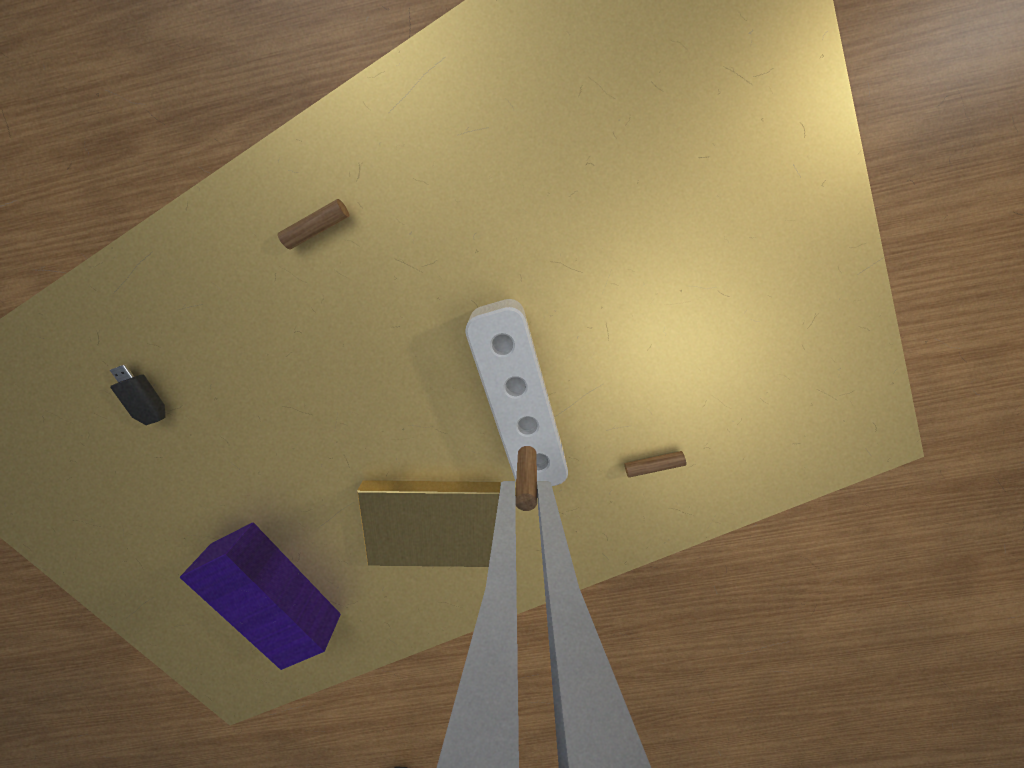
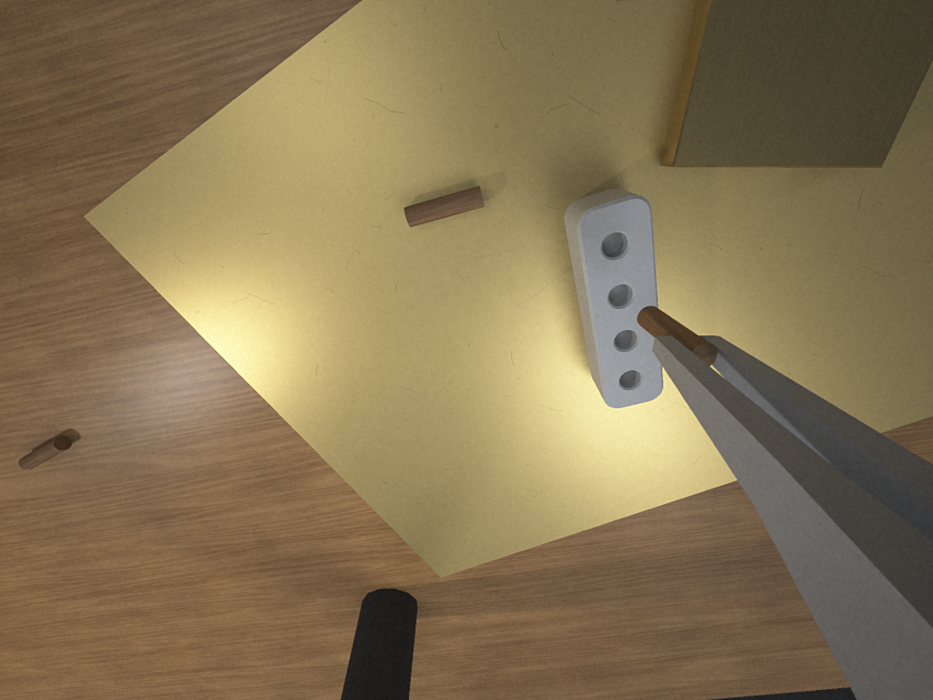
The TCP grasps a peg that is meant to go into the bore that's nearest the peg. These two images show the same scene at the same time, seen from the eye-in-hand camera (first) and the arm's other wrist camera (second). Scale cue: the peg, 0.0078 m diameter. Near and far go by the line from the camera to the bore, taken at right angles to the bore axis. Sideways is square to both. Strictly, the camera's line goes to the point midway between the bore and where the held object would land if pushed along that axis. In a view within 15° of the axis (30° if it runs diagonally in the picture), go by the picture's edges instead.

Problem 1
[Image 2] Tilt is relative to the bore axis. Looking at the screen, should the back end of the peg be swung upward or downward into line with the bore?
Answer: downward

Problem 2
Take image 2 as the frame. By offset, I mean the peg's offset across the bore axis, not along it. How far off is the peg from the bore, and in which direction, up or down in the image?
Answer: 2 mm up
